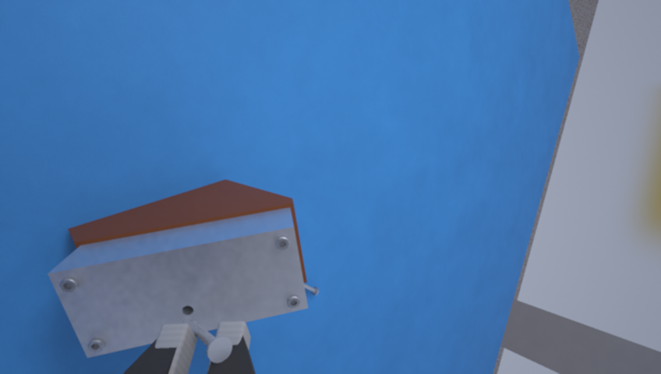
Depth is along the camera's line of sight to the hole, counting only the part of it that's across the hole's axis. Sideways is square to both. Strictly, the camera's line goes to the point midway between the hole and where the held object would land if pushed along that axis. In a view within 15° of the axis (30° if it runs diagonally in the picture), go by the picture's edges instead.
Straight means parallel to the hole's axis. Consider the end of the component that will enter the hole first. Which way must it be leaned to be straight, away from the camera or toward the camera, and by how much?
Toward the camera, 30°
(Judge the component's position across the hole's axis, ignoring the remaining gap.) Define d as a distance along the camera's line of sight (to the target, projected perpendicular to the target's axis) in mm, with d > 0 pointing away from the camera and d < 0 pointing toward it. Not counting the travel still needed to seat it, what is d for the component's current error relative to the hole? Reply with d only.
1.0
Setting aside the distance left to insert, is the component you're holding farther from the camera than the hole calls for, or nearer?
Farther
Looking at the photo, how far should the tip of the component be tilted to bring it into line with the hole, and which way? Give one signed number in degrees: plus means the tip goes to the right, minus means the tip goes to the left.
18°
